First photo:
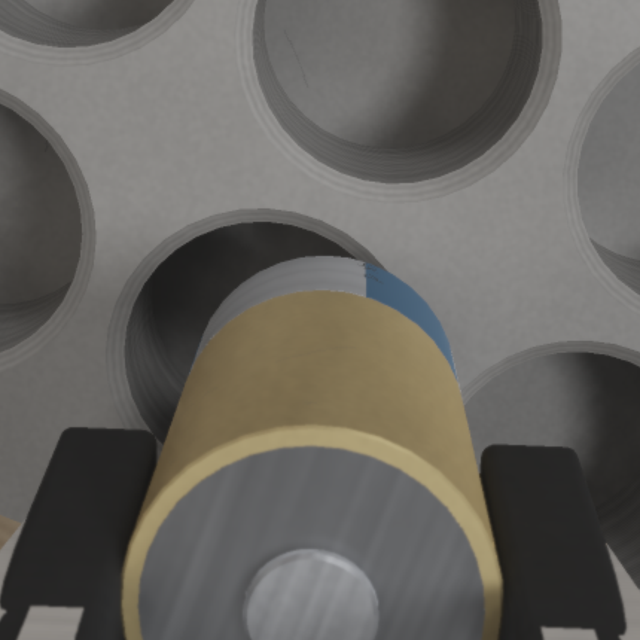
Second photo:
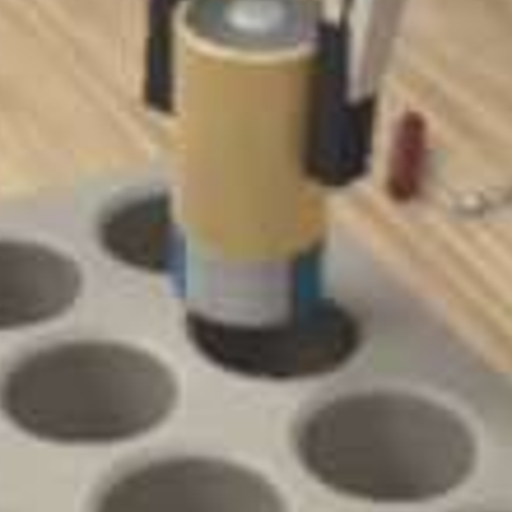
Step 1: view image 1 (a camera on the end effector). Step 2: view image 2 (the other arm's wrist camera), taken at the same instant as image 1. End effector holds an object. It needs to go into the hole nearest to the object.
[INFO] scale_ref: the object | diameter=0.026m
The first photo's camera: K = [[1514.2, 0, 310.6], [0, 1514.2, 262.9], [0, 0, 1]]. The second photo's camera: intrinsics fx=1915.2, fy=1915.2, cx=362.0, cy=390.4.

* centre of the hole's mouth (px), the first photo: [261, 361]
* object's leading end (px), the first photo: [324, 382]
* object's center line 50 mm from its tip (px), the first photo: [310, 609]
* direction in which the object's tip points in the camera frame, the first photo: [0.03, -0.23, 0.97]
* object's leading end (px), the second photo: [248, 283]
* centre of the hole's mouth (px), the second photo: [277, 324]
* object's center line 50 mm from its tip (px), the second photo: [257, 18]
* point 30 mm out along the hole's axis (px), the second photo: [281, 174]
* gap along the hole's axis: 5.4 mm
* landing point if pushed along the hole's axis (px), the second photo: [248, 309]
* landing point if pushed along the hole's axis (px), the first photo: [325, 366]
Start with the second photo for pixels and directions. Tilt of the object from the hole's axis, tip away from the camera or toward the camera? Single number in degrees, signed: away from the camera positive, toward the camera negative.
0
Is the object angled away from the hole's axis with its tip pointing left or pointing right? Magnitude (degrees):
left, 1°
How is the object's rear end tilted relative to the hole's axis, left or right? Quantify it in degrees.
right, 1°
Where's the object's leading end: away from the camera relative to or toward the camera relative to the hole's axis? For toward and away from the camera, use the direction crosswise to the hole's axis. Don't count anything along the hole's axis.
away
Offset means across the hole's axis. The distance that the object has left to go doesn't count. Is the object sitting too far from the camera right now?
Yes
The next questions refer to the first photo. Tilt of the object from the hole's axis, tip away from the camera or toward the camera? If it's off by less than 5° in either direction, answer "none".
none
